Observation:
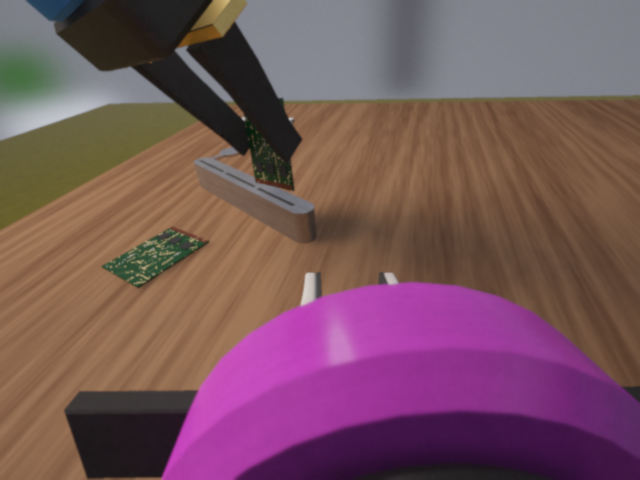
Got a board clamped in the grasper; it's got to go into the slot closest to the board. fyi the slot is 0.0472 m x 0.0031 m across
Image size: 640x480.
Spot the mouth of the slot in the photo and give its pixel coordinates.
(275, 196)
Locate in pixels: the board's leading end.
(274, 186)
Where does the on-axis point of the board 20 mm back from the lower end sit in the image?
(270, 160)
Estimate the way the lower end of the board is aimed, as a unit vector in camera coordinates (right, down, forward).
[0.09, 0.89, 0.44]
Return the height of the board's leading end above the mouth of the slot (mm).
10
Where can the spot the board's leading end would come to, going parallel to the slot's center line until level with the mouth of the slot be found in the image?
(275, 198)
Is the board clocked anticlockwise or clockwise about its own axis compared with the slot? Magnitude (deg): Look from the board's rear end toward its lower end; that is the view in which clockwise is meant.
3° anticlockwise
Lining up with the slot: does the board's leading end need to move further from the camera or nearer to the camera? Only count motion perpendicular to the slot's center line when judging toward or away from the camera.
further
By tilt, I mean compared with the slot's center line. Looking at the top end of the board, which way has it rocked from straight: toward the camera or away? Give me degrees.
Away from the camera, 8°
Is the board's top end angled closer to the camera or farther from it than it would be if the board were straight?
It's angled farther from the camera.
